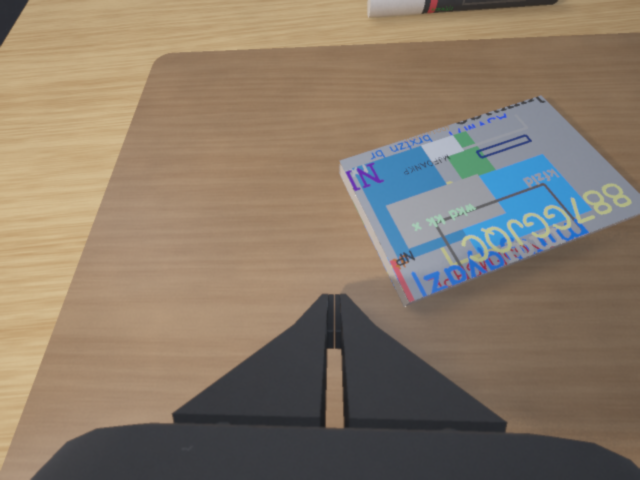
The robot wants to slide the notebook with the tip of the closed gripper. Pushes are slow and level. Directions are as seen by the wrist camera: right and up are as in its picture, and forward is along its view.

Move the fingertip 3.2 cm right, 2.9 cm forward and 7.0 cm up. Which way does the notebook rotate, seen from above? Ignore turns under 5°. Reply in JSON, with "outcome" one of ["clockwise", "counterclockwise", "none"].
{"outcome": "clockwise"}
